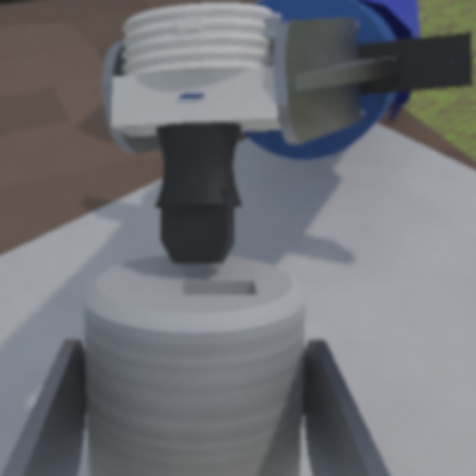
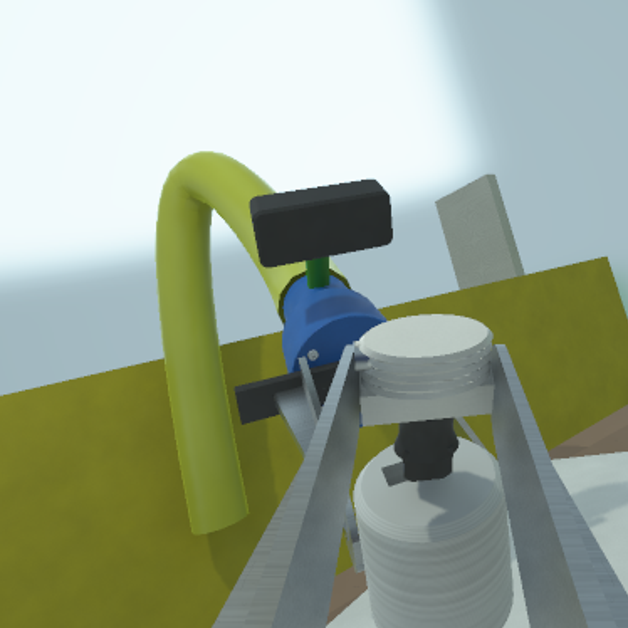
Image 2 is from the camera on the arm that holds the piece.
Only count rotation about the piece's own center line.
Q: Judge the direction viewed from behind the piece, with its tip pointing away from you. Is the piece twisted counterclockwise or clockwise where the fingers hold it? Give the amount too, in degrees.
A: 6° counterclockwise
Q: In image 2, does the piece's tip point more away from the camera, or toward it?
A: Away
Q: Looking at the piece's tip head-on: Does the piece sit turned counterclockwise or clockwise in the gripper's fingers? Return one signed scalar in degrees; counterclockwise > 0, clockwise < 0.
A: -6
